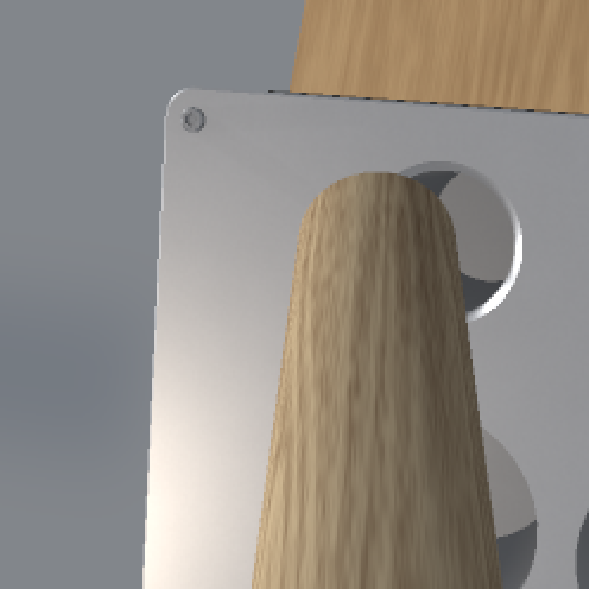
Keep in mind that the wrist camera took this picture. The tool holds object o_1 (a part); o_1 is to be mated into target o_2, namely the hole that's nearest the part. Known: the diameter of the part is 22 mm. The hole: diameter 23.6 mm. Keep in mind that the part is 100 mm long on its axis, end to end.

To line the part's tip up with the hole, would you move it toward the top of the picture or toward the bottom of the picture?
Down
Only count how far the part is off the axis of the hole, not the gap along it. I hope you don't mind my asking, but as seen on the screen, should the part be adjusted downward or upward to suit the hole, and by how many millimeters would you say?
Downward, 2.7 mm
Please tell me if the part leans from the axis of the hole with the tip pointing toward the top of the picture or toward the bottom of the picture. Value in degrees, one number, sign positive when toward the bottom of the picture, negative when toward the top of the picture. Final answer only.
-23
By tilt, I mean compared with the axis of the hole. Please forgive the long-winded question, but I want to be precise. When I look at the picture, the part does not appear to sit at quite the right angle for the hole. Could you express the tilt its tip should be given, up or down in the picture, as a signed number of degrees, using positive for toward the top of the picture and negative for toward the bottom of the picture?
-23°
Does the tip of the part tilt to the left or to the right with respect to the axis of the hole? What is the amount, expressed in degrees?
14° left
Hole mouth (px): [439, 244]
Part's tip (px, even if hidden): [377, 239]
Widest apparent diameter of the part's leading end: 137 px
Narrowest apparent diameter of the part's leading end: 121 px
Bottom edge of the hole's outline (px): [439, 317]
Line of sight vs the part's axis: 28°
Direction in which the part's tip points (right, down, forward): [0.00, -0.49, 0.87]
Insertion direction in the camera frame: [0.27, -0.11, 0.96]
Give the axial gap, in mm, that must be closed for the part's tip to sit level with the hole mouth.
Unclear when looking along the axis: roughly 13 to 32 mm. A look from the side would help.
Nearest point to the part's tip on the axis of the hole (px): [405, 258]
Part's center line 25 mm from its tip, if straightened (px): [320, 257]
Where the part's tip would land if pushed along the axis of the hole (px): [414, 227]
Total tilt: 27°
